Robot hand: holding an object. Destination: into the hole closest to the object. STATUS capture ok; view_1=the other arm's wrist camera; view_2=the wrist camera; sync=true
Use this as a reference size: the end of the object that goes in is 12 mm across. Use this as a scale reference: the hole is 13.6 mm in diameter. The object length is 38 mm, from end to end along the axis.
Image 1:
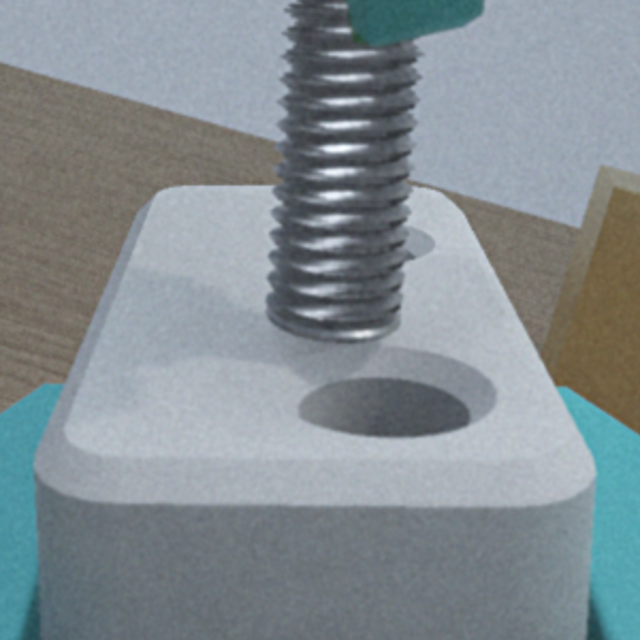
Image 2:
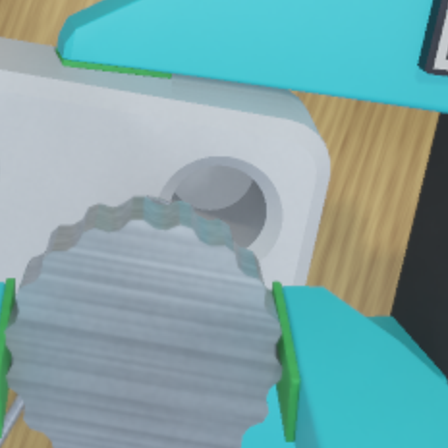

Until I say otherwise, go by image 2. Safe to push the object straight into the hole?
Not yet. Tilt the object's rear end 3.6° away from the camera, pivoting on its tip. Shift the object 10 mm right and 1 mm toward the camera. Then push it straight in.
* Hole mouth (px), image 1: [383, 388]
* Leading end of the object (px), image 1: [332, 320]
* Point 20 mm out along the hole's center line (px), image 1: [389, 140]
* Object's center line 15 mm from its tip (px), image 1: [345, 149]
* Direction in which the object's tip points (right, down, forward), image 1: [-0.06, 0.98, 0.18]
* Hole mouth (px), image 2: [218, 216]
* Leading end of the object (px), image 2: [147, 236]
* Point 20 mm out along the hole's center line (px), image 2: [229, 277]
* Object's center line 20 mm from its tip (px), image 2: [145, 290]
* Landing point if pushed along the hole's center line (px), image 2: [147, 230]
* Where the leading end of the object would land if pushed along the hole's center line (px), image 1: [332, 343]
